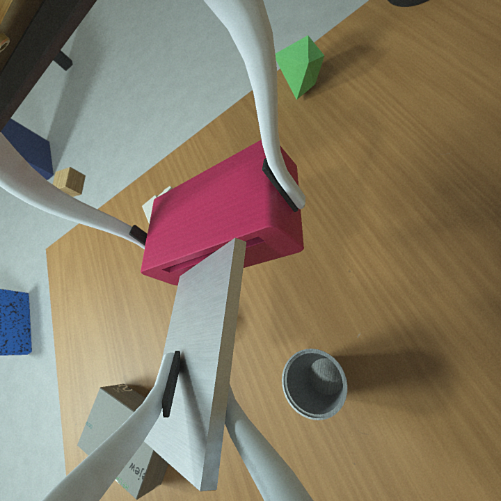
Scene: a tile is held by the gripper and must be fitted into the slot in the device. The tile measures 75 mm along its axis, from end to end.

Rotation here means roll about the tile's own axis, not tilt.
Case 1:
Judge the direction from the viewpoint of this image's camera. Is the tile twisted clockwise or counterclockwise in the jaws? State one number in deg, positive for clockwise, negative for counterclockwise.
27.9
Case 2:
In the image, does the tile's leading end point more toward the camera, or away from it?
away
